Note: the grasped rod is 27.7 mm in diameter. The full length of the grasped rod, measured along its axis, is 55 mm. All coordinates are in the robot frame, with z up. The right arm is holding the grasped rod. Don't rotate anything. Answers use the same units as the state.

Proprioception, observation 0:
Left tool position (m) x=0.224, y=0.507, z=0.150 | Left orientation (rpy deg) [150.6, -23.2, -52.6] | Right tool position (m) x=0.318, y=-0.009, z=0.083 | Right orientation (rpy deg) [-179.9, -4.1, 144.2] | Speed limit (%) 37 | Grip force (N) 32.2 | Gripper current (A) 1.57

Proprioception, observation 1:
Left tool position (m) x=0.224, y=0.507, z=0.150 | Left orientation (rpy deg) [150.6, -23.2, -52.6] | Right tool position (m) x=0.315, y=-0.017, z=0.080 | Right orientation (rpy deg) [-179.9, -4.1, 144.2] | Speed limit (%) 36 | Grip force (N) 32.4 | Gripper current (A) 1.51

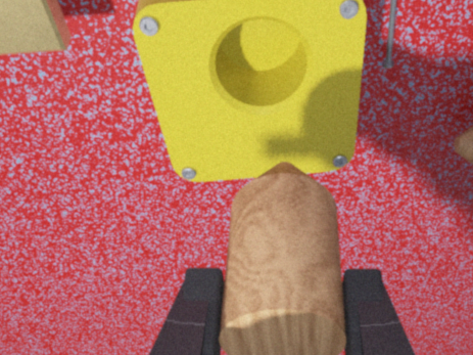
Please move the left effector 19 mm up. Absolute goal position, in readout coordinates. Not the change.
x=0.224, y=0.507, z=0.169
